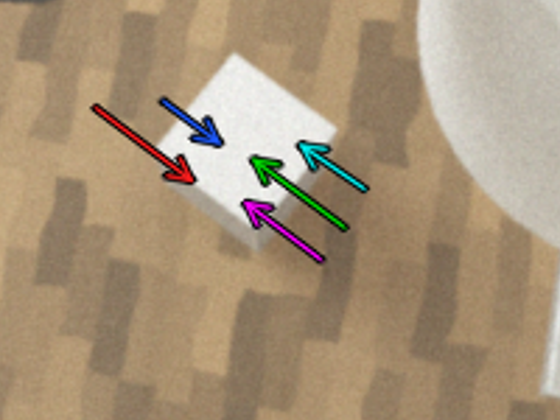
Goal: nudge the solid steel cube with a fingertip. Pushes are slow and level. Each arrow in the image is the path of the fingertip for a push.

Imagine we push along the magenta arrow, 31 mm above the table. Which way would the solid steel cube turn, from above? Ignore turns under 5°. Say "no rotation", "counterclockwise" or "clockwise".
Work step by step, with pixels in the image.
The push goes from (321, 259) to (246, 203).
In the image, it goes mostly left.
The center of mass is at (246, 157). Projected to the push's height, it's at (246, 150).
The push's line passes below the center of mass.
Pushing left, below the center of mass, turns it clockwise.
Answer: clockwise
